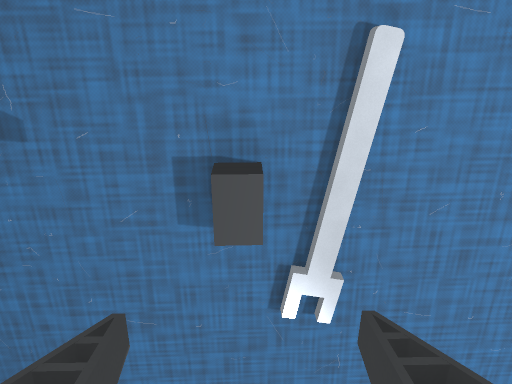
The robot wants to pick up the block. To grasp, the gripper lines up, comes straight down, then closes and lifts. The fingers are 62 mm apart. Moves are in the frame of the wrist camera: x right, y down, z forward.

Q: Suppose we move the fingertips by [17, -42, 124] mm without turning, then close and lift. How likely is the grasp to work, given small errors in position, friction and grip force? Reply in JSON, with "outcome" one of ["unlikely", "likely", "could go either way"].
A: {"outcome": "unlikely"}

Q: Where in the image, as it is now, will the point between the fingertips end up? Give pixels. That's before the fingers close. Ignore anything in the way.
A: [278, 182]

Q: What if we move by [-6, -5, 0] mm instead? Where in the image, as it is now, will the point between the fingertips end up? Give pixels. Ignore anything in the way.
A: [223, 310]

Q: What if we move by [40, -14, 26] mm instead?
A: [363, 257]

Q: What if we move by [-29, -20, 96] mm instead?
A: [195, 222]
